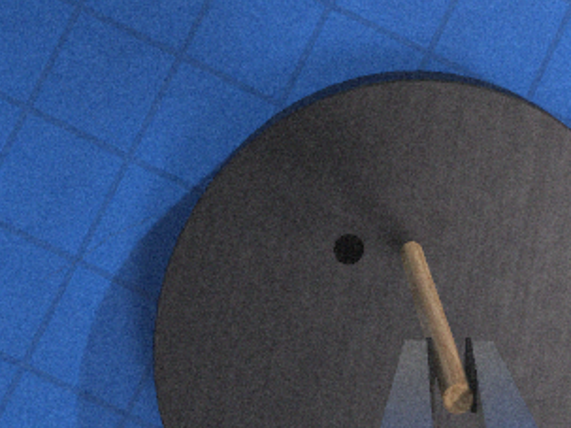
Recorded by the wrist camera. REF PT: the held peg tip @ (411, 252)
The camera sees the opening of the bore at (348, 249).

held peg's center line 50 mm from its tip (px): (443, 353)
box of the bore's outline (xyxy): [333, 234, 363, 264]

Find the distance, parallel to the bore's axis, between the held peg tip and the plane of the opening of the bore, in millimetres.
Hard to tell when looking along the axis: about 0 to 23 mm. A look from the side would settle it.
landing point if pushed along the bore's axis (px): (411, 251)
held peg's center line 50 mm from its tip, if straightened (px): (428, 325)

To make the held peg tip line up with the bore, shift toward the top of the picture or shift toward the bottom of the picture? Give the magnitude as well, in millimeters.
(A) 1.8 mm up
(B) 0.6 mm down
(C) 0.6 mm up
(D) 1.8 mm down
C

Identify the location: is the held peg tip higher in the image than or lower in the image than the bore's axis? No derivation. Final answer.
lower

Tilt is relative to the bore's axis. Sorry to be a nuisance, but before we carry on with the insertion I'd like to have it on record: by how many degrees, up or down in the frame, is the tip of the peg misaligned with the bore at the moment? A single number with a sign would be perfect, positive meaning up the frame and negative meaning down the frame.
+5°

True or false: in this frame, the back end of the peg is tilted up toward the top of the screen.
False
